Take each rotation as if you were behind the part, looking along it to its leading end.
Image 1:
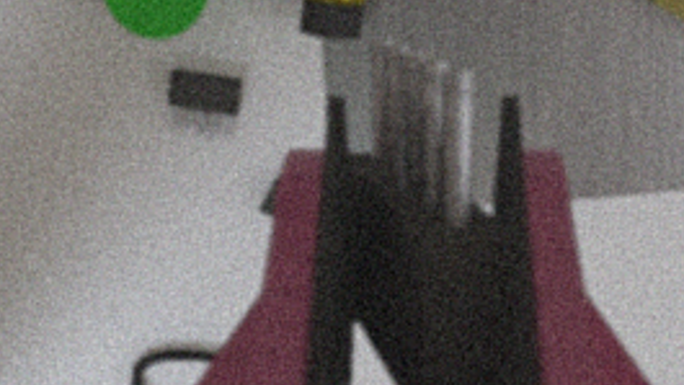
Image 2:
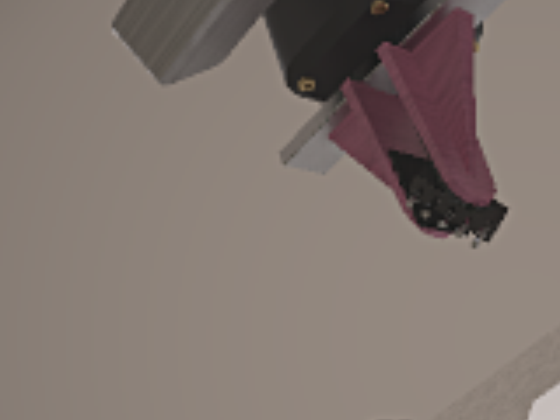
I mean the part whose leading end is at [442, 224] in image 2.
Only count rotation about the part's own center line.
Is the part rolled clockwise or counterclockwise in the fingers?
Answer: clockwise

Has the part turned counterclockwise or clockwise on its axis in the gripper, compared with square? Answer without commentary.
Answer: clockwise
